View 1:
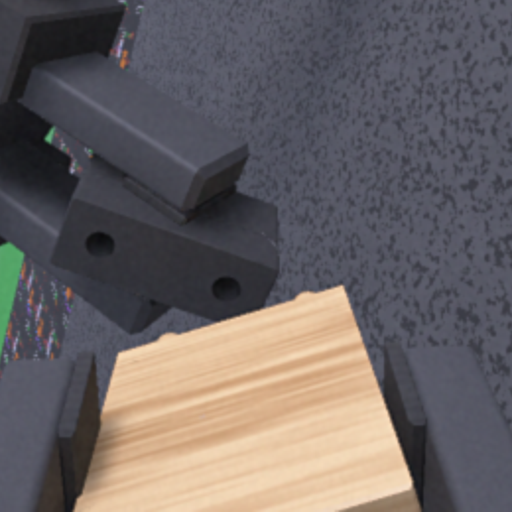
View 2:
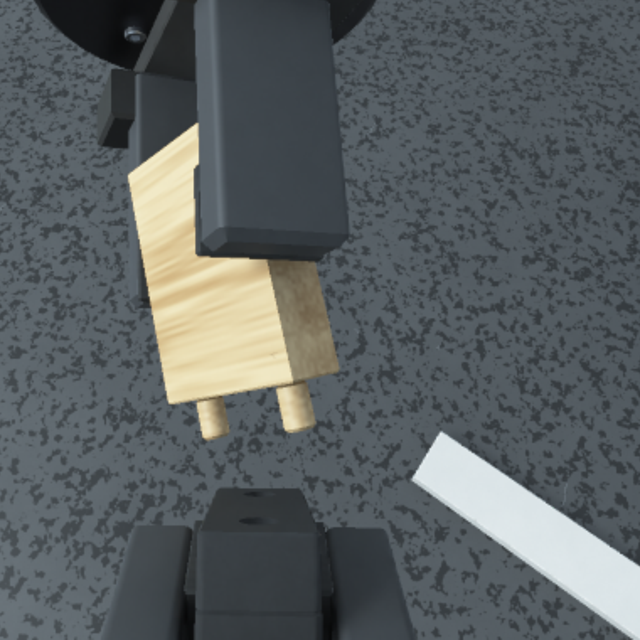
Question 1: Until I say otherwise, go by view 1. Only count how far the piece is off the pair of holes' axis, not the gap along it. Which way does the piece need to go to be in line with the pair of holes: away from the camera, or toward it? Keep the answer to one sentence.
It needs to go toward the camera.
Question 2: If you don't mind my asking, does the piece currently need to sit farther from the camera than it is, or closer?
closer
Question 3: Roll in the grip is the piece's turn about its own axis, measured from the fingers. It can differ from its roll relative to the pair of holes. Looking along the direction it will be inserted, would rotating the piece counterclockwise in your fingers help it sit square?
No
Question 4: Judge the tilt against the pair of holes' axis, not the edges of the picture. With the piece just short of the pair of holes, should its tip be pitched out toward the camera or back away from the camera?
Out toward the camera
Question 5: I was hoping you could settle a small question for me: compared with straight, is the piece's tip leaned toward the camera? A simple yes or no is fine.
No
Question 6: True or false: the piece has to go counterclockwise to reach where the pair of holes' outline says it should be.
False.
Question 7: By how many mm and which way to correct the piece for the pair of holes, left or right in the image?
15.3 mm left
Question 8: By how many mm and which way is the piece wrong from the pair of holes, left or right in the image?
15.3 mm right
